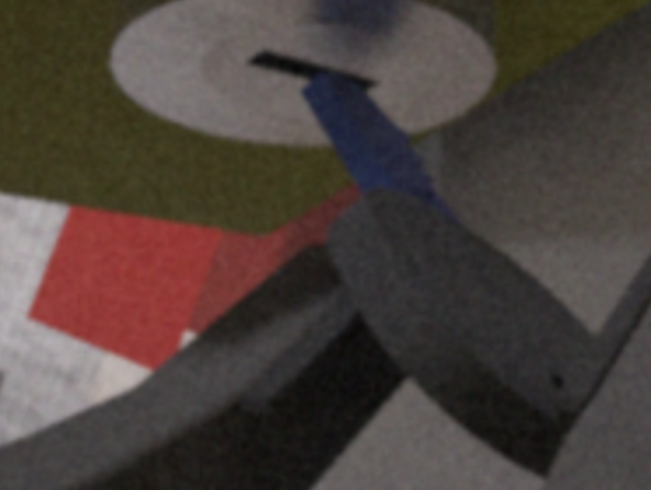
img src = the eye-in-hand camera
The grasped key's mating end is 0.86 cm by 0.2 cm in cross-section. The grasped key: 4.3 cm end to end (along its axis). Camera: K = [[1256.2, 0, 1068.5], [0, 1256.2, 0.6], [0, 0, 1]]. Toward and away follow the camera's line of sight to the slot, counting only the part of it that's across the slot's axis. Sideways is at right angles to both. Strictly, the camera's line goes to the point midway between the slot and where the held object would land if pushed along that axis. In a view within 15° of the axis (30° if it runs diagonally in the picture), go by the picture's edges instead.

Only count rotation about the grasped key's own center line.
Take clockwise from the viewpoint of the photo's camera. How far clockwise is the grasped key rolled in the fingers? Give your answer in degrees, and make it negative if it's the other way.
-24
